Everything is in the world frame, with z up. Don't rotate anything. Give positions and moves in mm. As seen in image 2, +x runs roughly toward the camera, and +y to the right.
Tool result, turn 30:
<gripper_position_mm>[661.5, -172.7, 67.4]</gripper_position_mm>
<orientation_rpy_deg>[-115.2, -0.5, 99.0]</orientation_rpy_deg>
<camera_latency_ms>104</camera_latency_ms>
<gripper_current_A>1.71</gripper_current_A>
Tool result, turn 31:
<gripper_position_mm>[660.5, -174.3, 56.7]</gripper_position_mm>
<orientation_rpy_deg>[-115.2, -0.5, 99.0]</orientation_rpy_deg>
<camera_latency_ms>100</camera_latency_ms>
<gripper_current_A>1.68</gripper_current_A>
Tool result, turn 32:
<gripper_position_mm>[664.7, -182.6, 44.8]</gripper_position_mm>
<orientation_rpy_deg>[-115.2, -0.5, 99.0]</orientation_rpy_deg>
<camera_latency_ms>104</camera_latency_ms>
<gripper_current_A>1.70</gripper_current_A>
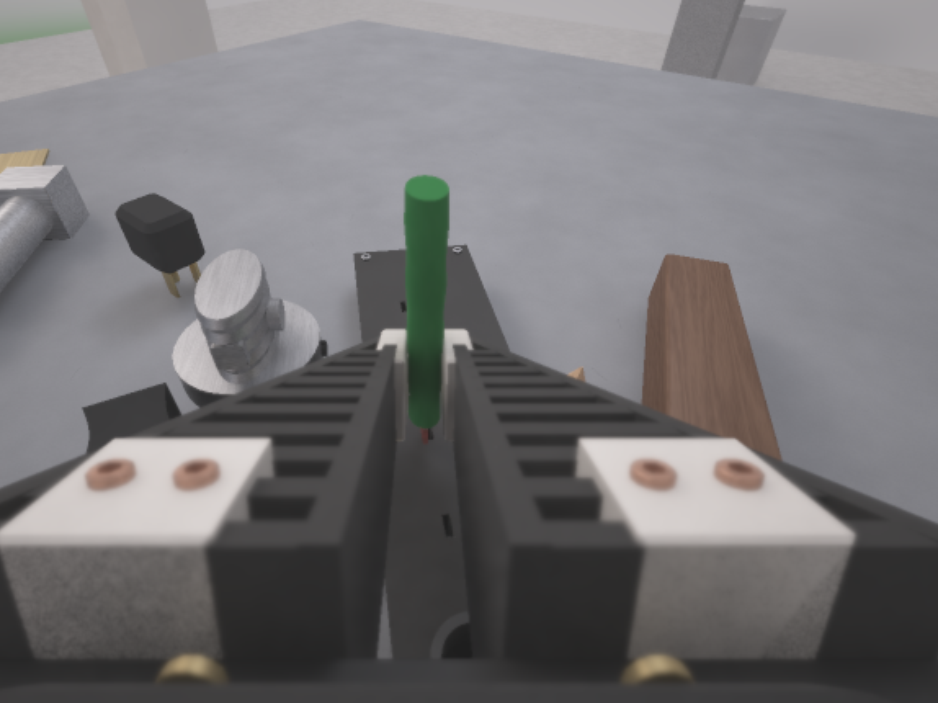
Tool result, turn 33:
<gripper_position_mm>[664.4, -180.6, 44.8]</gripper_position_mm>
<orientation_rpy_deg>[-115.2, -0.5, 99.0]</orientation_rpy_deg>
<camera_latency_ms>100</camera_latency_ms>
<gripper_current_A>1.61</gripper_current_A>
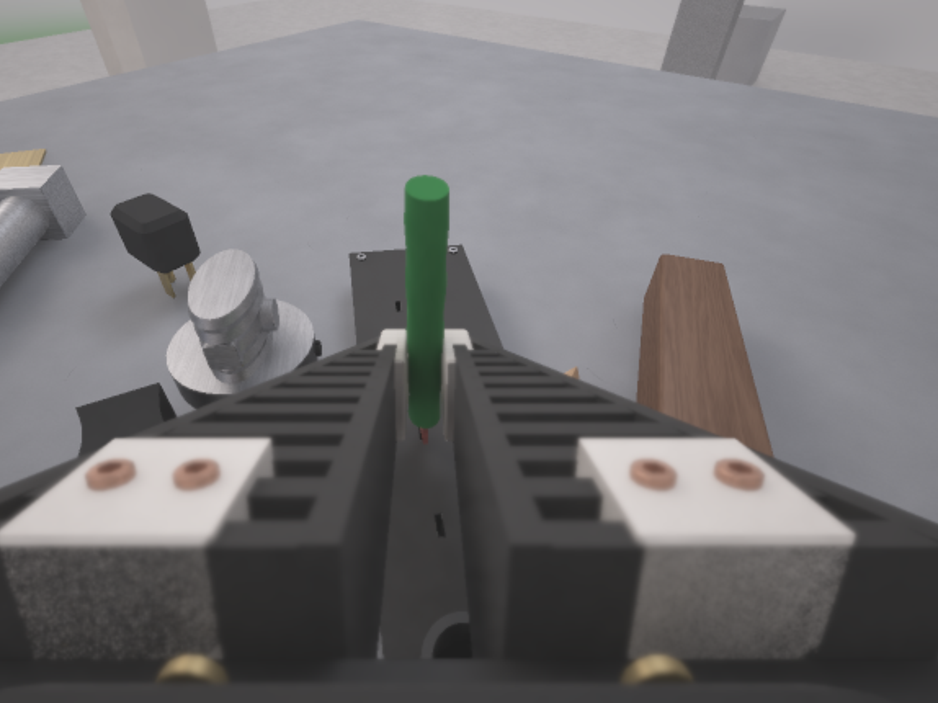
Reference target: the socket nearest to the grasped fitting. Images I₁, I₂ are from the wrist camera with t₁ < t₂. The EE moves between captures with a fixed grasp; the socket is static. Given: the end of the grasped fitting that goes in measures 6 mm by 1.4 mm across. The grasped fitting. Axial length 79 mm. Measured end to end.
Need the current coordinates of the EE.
[664.4, -180.6, 44.8]
